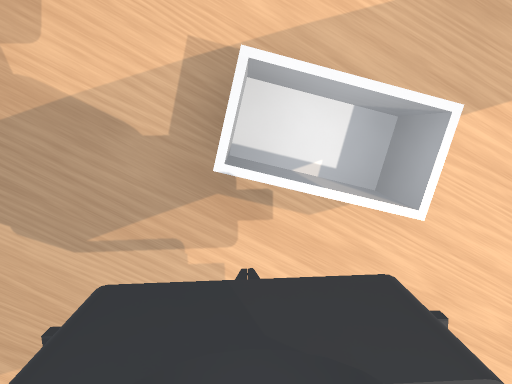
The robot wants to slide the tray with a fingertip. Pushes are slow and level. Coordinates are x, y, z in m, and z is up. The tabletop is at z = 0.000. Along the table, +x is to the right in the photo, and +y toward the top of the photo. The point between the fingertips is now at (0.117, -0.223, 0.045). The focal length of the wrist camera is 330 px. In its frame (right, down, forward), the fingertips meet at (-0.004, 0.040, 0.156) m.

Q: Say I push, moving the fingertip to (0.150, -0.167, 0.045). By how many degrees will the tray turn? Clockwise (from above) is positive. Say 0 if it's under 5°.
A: 0

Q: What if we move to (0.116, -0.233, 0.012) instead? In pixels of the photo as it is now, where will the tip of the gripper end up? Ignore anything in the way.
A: (245, 269)

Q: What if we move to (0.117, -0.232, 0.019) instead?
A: (247, 272)

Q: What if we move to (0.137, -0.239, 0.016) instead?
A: (282, 282)

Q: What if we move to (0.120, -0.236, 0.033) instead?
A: (253, 291)
